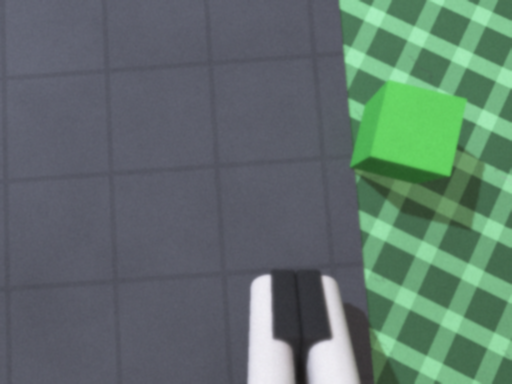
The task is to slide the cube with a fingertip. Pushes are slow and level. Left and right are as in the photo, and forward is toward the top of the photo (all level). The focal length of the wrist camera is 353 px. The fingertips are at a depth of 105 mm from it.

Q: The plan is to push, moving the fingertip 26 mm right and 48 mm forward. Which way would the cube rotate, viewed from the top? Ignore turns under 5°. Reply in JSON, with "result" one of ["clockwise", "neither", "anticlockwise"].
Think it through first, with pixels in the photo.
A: The push goes from [293, 296] to [376, 137].
In the photo, it goes mostly up.
The center of mass is at [402, 136].
The push's line passes left of the center of mass.
Pushing up, left of the center of mass, turns it clockwise.
Answer: {"result": "clockwise"}

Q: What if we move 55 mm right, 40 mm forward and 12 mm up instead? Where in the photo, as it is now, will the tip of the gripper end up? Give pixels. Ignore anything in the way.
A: [496, 155]

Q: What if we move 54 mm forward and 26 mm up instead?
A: [301, 86]
